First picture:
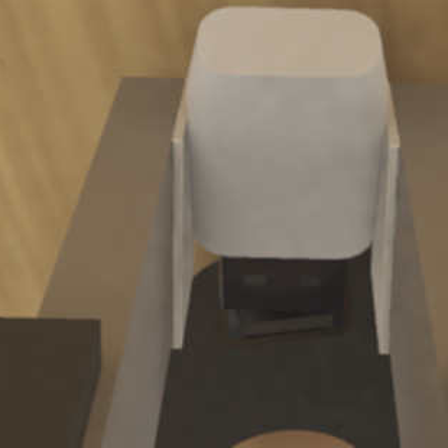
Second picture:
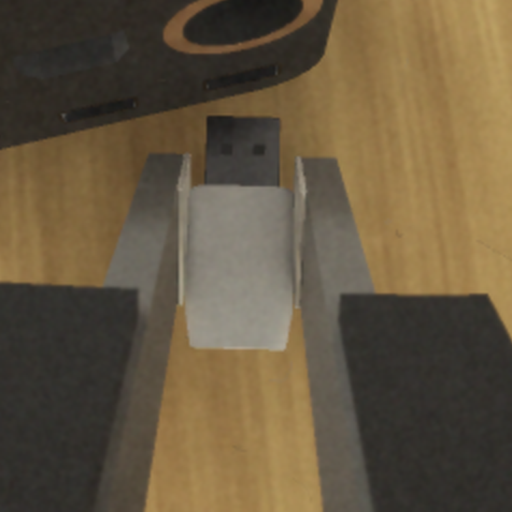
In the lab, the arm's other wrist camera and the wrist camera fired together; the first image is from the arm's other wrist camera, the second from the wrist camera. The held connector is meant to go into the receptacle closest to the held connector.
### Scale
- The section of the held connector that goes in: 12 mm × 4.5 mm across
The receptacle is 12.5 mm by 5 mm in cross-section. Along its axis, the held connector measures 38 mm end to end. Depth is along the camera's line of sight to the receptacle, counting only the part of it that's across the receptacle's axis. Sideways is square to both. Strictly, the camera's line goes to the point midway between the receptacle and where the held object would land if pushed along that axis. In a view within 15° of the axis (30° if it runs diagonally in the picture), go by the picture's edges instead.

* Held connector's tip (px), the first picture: (282, 292)
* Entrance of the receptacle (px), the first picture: (285, 313)
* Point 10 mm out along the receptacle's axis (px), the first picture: (261, 262)
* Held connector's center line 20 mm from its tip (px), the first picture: (285, 171)
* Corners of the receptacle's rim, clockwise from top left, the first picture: (228, 300), (343, 286), (343, 327), (226, 341)
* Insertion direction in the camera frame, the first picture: [0.23, 0.64, 0.73]
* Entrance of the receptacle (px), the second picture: (242, 77)
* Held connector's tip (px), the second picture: (243, 119)
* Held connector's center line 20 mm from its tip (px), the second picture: (240, 239)
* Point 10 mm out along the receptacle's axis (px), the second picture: (256, 131)
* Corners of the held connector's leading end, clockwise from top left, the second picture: (206, 115), (280, 117), (279, 124), (207, 122)
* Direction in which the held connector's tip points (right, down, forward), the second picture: [0.02, -0.96, 0.26]
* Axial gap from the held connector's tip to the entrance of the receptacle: 8.2 mm
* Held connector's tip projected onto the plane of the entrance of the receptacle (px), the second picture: (232, 74)
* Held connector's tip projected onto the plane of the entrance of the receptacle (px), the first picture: (301, 333)
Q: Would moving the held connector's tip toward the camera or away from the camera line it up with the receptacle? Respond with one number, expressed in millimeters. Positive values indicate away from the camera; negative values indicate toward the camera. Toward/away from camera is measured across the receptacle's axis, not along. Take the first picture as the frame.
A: +3.1
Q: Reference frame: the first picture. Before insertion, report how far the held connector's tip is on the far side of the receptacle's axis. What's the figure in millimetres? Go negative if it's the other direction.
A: -3.1
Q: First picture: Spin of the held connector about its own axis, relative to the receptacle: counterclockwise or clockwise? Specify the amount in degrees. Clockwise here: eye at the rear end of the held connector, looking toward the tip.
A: 0°
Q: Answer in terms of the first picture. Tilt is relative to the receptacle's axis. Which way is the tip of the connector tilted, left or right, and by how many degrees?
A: Left, 14 degrees
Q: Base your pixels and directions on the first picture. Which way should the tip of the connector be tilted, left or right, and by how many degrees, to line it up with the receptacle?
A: Right, 14 degrees
